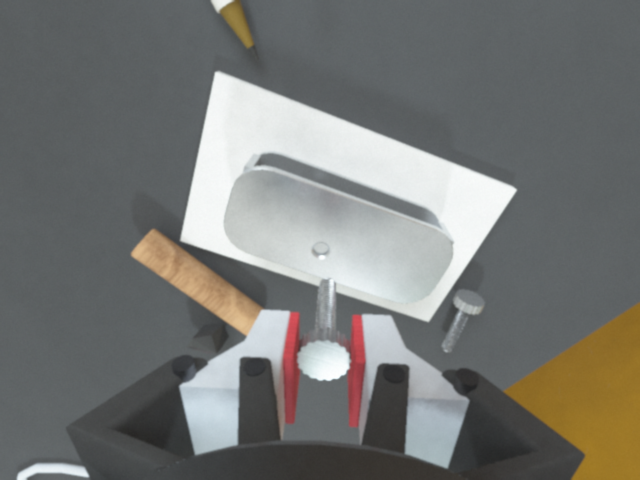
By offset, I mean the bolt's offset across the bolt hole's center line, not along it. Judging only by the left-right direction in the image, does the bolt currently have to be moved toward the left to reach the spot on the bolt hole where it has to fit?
Yes
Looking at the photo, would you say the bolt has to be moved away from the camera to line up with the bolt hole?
Yes
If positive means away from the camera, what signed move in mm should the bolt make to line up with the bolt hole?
+1.2 mm
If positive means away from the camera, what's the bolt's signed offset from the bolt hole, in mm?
-1.2 mm
